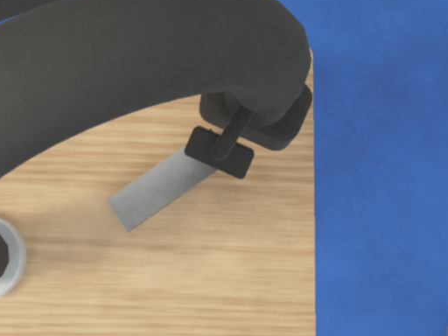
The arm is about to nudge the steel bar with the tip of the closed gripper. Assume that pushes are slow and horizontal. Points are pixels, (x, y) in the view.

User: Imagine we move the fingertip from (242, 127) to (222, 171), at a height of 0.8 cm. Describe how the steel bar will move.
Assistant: It slides, and turns clockwise by about 10° (seen from above).
